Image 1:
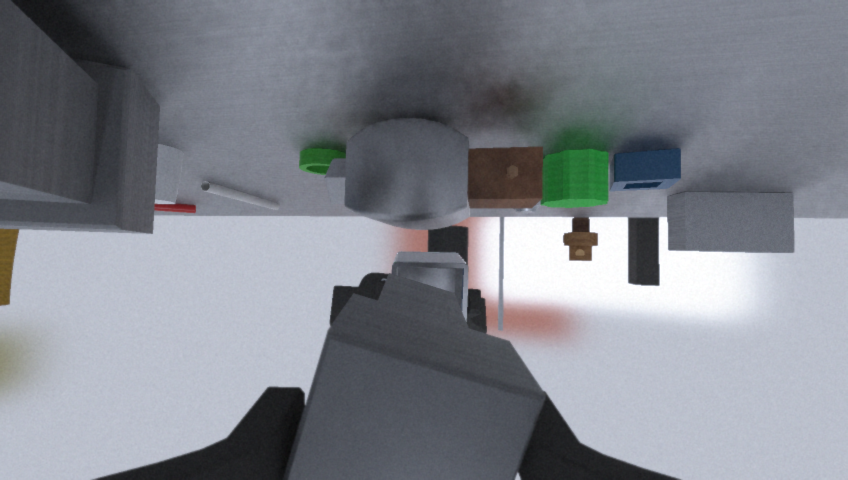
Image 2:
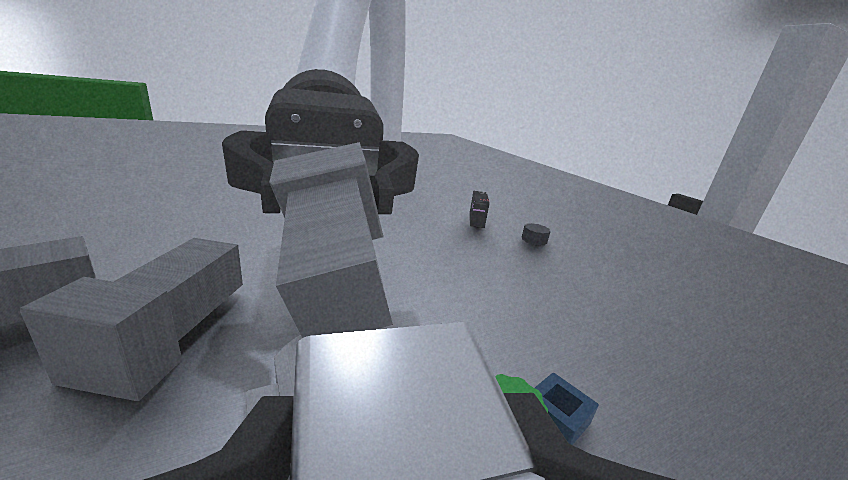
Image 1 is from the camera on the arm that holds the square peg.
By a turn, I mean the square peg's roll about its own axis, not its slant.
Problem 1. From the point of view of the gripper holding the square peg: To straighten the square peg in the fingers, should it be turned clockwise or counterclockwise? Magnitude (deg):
16° counterclockwise
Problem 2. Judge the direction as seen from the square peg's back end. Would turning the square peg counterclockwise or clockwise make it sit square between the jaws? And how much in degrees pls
16° counterclockwise
